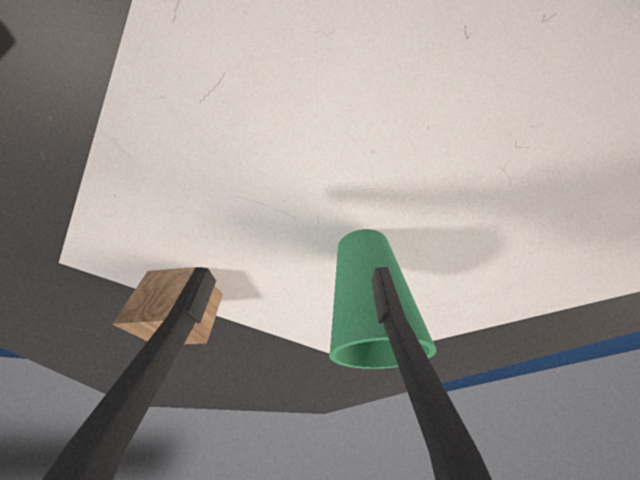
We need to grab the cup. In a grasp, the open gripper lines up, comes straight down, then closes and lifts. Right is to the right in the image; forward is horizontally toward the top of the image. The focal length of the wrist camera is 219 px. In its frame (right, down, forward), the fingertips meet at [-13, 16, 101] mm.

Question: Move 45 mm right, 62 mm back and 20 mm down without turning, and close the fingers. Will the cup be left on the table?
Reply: No.

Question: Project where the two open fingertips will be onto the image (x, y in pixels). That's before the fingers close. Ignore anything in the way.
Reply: [313, 299] and [414, 299]
